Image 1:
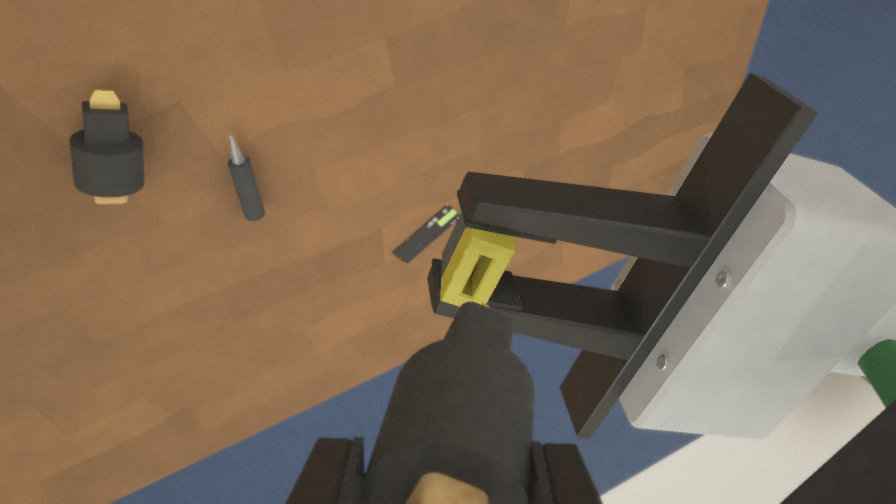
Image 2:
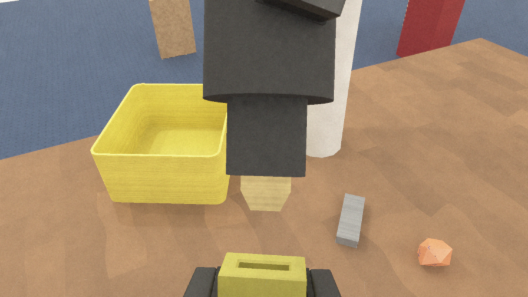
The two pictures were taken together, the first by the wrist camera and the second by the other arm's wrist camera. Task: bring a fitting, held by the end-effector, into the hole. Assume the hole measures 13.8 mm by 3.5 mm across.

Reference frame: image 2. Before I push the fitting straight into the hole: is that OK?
Not yet. Tilt the fitting's tail end 9° towards the camera, pivoting on its leading end. Then guide it straight in.
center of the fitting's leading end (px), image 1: [478, 314]
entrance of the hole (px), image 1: [476, 277]
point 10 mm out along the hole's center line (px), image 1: [477, 300]
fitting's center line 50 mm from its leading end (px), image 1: [446, 484]
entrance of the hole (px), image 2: [263, 264]
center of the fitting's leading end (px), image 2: [265, 210]
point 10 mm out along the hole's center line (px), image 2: [264, 230]
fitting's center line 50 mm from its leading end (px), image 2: [269, 18]
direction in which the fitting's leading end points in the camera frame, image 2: [-0.02, 1.00, 0.03]
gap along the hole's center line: 15.6 mm
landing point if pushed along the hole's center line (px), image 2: [263, 264]
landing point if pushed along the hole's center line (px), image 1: [476, 277]
